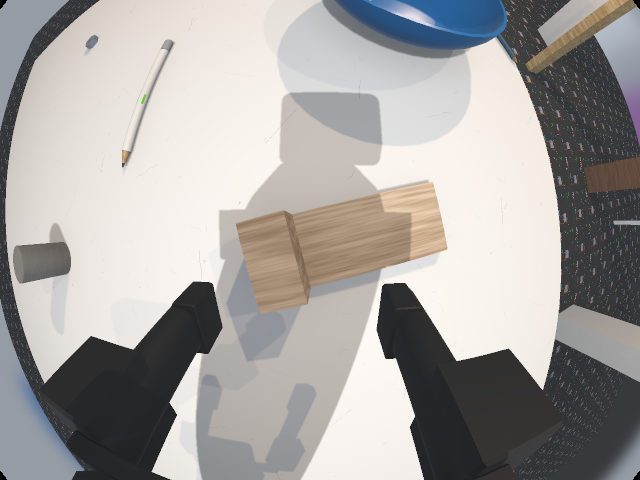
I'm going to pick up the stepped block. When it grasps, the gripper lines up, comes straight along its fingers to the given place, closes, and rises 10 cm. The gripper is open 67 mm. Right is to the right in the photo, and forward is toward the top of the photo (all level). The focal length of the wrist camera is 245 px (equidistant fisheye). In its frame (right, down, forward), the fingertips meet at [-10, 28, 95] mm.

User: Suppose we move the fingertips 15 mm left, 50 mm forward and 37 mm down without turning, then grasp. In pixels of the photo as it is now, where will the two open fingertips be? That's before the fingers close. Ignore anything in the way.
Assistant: [218, 198] and [337, 195]

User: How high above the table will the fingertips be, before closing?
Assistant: 43 mm

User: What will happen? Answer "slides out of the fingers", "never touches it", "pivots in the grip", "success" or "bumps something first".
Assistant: slides out of the fingers

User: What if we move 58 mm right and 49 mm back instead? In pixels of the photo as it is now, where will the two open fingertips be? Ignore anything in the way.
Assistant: [351, 402] and [473, 383]

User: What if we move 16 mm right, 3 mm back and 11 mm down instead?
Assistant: [259, 308] and [405, 306]

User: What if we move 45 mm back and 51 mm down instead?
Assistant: [255, 347] and [357, 348]

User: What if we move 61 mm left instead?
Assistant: [119, 294] and [230, 306]

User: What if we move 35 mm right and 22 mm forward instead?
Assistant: [300, 256] and [458, 254]

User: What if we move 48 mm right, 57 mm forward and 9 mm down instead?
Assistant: [331, 172] and [467, 179]

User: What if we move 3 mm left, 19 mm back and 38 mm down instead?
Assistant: [242, 316] and [357, 318]

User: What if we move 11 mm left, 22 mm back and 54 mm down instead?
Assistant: [238, 311] and [341, 314]
